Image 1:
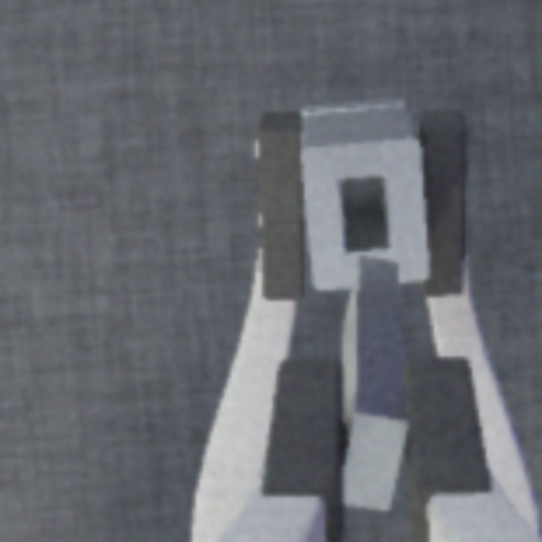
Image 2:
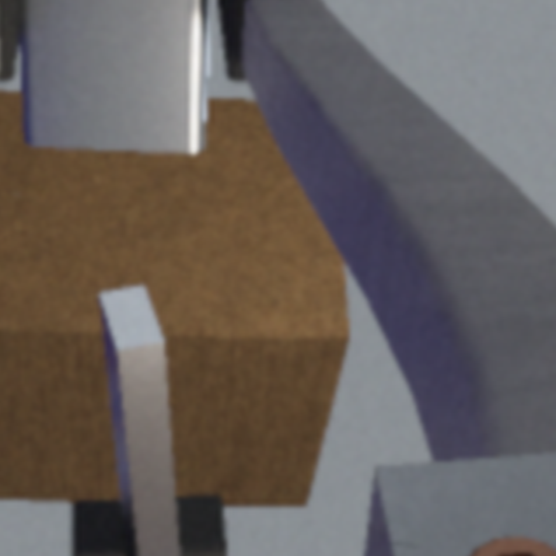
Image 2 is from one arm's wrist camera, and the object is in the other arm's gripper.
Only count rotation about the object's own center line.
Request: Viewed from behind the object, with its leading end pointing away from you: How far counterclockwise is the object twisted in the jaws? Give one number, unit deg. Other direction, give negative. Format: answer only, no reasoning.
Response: -11.5

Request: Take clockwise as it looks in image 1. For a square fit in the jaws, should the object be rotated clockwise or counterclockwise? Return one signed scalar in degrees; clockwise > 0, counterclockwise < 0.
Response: -11.5
